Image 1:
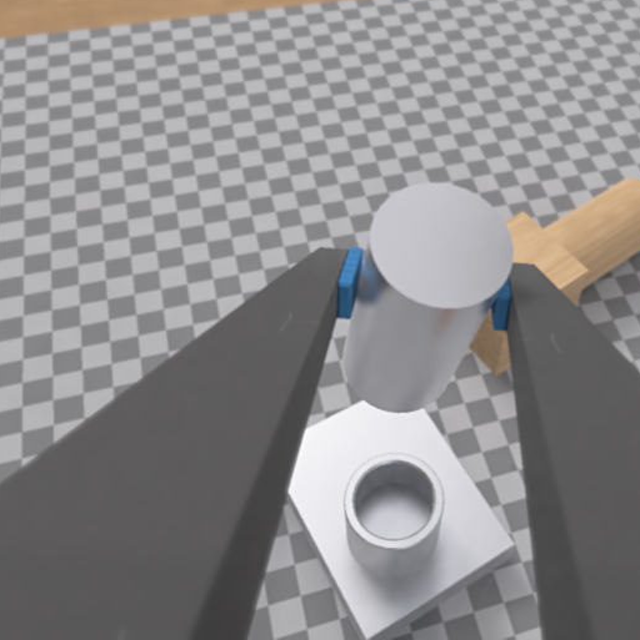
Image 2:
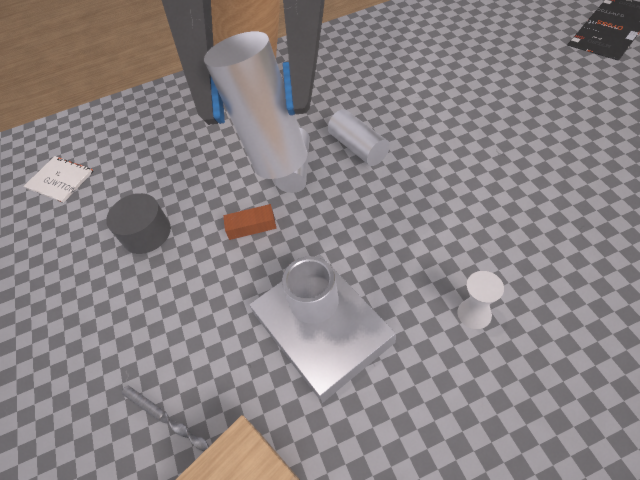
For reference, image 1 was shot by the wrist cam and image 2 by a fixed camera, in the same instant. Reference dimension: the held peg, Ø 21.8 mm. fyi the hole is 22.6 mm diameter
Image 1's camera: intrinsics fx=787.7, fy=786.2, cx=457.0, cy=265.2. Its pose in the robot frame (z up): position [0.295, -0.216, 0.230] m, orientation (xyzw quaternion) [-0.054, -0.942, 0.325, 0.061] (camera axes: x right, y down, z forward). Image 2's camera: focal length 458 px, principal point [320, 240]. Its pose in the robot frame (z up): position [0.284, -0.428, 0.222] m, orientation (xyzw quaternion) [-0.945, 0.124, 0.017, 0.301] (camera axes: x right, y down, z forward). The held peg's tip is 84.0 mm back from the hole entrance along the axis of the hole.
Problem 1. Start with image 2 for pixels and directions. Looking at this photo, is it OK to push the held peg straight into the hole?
Not yet. Tilt the held peg's rear end 6.4 deg right and 9.4 deg toward the camera, pivoting on its leading end. Shift the held peg 1.1 mm left and 5.1 mm toward the camera. Then guide it straight in.
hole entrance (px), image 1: [394, 498]
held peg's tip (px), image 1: [398, 360]
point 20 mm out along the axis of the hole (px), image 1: [395, 469]
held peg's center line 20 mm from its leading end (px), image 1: [414, 316]
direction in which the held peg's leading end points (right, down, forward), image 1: [-0.21, 0.49, 0.85]
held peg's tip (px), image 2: [280, 160]
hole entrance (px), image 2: [308, 278]
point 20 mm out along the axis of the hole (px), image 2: [303, 258]
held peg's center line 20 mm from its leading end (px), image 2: [263, 116]
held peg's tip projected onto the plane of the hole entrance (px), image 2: [308, 270]
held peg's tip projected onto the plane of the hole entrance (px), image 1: [392, 516]
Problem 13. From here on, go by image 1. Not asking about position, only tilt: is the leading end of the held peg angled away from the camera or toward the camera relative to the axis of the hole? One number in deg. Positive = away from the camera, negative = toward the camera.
8.5
